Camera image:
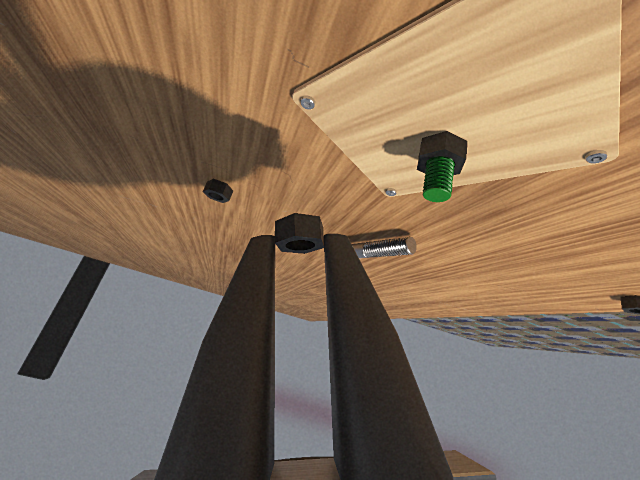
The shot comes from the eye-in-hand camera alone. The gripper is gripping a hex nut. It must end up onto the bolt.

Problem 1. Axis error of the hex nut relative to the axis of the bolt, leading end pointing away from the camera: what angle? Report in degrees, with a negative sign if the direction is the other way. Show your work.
Leading end at (299, 223)
10 mm back along its center line: (300, 249)
If it were straight, that would be at (292, 249)
The difference has a component of 0.1 px closer to the camera
At about 1.0 px/mm, that's 0.1 / 1.0 = 0.1 mm
Its rear end leans asin(0.1 / 10) = 1° that way, so its leading end points farther from the camera
Answer: 1

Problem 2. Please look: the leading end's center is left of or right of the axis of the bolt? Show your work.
Leading end at (299, 223), bolt at (436, 196)
Gap along the axis ≈ 20.9 mm
Pushed straight on, it lands at (314, 175)
Its miss has a component of 124.0 px left
Scale that way ≈ 2.7 px/mm
Offset = 124.0 / 2.7 = 45.9 mm
Answer: Left

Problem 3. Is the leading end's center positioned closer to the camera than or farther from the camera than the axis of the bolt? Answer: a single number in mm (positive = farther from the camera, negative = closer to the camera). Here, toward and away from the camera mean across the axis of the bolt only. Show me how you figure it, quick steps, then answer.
Leading end at (299, 223), bolt at (436, 196)
Gap along the axis ≈ 20.9 mm
Pushed straight on, it lands at (314, 175)
Its miss has a component of 1.5 px farther from the camera
Scale that way ≈ 1.42 px/mm
Offset = 1.5 / 1.42 = 1.1 mm
Answer: 1.1

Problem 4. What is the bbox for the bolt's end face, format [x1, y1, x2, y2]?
[422, 188, 450, 202]

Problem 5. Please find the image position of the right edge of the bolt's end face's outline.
(450, 198)

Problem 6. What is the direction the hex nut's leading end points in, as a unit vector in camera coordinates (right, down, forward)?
[-0.04, -0.91, 0.40]

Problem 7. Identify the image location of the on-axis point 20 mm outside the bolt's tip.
(430, 247)
